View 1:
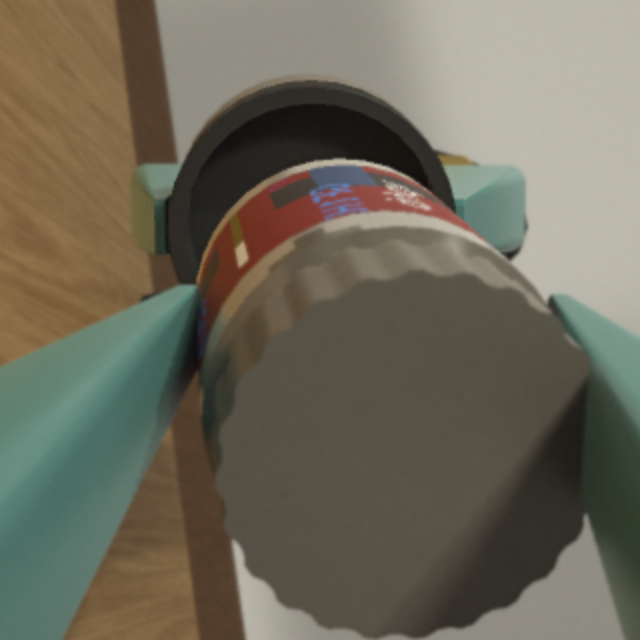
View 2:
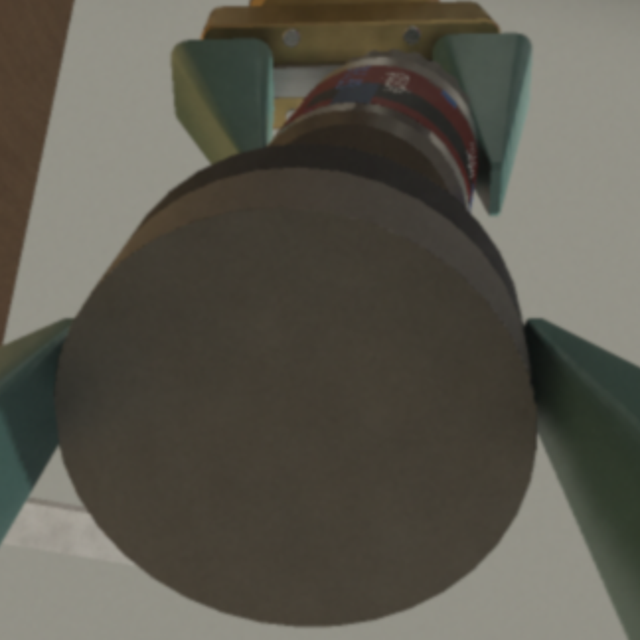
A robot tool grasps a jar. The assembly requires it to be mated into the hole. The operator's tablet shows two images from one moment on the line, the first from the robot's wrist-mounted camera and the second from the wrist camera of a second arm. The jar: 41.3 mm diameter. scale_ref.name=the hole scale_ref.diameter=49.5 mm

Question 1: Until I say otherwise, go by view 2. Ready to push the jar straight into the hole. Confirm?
No. Swing the jar's rear end 4.4° to the left, pivoting on its leading end. Then push it straight in.
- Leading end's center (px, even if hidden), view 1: (336, 294)
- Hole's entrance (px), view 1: (314, 231)
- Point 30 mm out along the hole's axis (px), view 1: (321, 271)
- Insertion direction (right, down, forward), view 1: [-0.12, -0.26, 0.96]
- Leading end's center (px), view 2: (351, 225)
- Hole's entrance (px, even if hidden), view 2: (313, 342)
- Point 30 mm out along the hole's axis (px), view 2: (333, 258)
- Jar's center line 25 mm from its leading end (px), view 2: (370, 181)
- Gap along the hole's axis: 5.2 cm
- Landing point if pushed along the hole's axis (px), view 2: (323, 359)
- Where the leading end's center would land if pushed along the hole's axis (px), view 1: (321, 218)

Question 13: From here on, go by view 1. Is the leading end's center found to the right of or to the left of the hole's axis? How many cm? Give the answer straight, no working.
0.1 cm right

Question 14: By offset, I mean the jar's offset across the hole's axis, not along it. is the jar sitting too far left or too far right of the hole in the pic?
too far right
